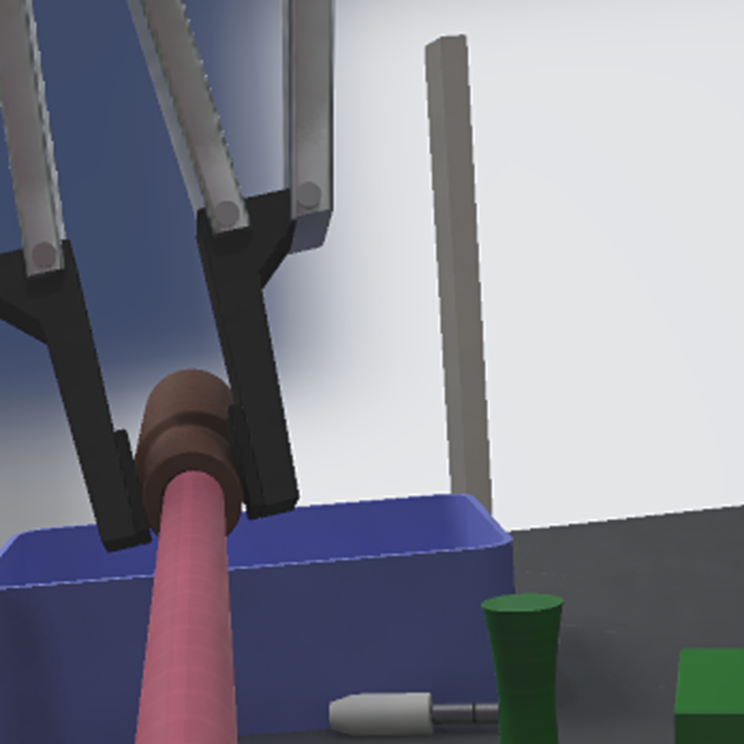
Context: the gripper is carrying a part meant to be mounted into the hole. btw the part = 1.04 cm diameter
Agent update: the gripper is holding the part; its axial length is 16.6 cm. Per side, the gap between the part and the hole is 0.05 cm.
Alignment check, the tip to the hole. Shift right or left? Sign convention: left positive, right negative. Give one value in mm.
0.2

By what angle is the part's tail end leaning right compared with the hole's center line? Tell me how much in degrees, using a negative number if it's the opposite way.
-0.5

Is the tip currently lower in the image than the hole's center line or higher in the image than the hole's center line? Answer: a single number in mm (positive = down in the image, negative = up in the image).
-2.0

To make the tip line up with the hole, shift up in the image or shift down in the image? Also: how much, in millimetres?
Down, 2.0 mm

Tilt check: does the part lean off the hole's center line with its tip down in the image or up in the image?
Up
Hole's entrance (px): [192, 500]
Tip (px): [193, 500]
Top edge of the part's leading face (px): [193, 470]
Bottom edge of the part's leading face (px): [193, 529]
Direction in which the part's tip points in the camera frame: [0.02, -0.27, 0.96]
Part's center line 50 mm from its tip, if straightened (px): [194, 565]
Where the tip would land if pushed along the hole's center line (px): [193, 489]
